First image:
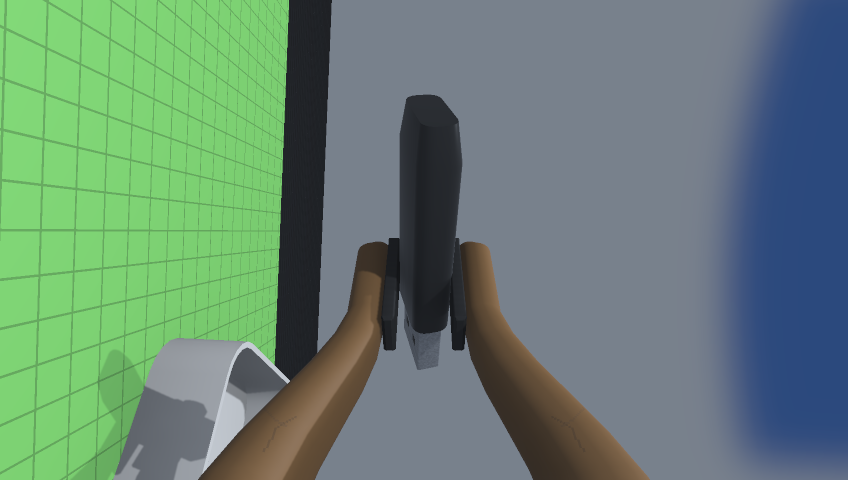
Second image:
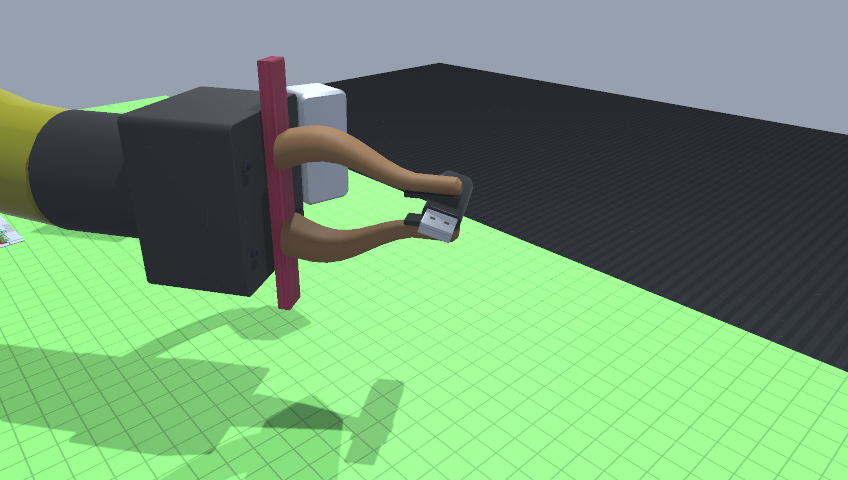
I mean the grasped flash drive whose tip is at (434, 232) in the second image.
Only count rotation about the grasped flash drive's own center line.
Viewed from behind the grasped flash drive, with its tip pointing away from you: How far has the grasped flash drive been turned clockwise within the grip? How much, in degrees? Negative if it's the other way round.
-15.1
